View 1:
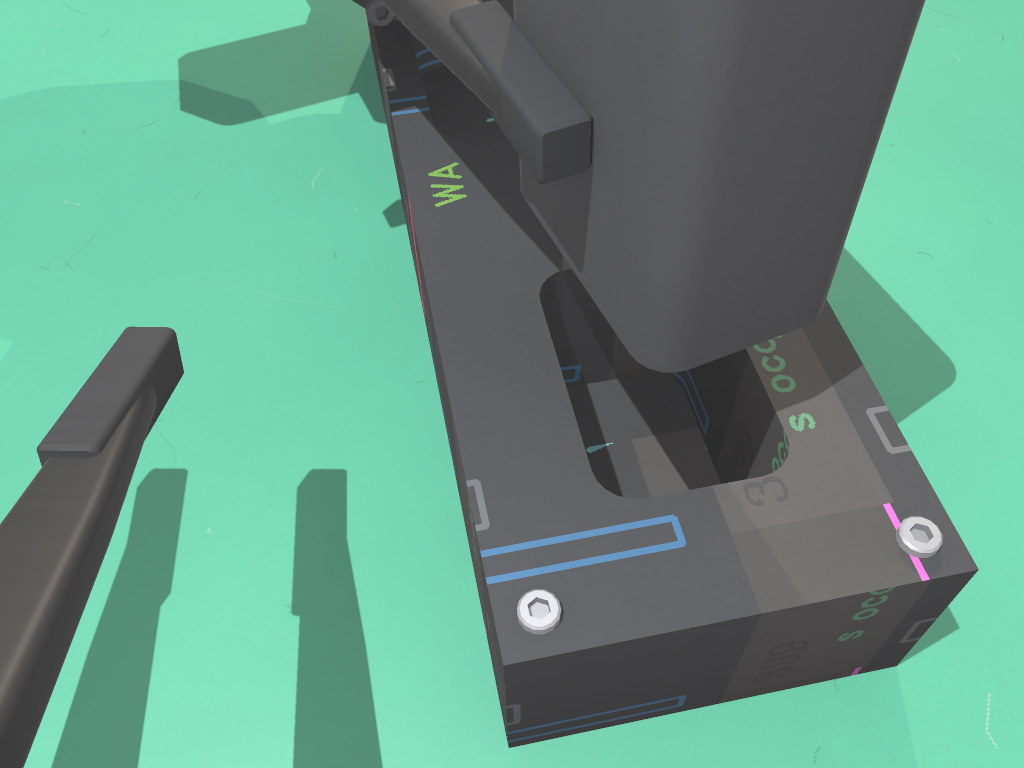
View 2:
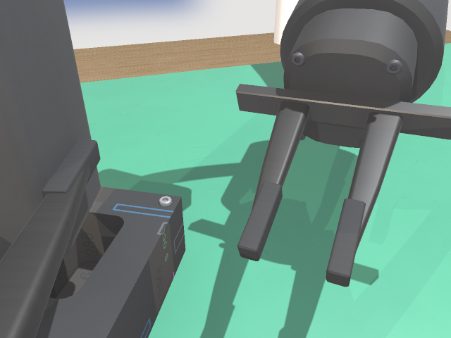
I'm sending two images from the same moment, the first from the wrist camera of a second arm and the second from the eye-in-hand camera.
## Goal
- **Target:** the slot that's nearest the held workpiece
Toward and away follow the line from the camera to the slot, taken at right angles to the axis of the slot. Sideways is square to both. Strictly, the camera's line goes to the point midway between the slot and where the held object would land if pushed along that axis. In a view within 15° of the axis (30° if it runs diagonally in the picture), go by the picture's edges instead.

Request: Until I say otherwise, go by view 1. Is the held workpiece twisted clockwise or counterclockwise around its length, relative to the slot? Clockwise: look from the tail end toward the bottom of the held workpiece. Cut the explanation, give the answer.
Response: Counterclockwise
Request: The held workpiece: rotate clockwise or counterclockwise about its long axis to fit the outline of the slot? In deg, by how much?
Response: Clockwise, 12 degrees
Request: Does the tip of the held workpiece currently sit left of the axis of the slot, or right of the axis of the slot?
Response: Left
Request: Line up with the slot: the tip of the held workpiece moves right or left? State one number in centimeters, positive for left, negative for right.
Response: -0.2
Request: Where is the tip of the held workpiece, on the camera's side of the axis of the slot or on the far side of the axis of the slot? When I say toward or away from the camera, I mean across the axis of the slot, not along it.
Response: Far side
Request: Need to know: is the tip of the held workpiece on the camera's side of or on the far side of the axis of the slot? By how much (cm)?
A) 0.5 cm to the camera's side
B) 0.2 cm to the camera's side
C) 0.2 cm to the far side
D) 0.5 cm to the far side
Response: D
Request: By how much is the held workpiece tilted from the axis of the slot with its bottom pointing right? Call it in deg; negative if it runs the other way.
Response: 1
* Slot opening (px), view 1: [655, 363]
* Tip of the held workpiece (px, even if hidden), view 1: [661, 244]
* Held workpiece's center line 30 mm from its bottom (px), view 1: [686, 39]
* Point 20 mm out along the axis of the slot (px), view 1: [672, 266]
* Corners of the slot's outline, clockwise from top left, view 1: [532, 274], [699, 248], [802, 468], [602, 506]
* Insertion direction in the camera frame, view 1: [0.02, 0.60, 0.80]
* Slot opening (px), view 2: [69, 248]
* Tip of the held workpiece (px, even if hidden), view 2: [47, 217]
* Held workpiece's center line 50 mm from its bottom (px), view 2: [2, 72]
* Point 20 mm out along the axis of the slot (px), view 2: [57, 205]
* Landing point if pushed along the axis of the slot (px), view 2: [60, 258]
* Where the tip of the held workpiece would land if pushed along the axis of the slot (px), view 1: [647, 336]
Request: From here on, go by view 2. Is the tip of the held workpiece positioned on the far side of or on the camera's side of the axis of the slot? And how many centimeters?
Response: Camera's side, 0.4 cm
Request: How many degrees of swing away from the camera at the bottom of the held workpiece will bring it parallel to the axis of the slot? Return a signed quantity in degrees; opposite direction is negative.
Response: -1
